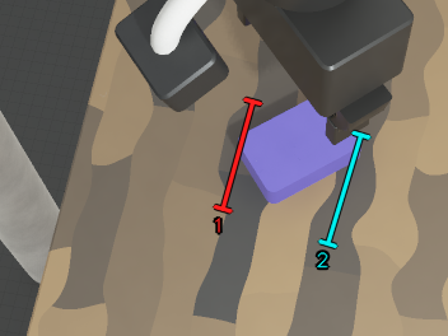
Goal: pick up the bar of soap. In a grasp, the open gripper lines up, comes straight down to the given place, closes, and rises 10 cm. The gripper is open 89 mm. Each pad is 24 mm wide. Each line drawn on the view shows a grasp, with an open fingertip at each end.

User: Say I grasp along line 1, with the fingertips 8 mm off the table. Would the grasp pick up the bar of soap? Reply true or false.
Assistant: false
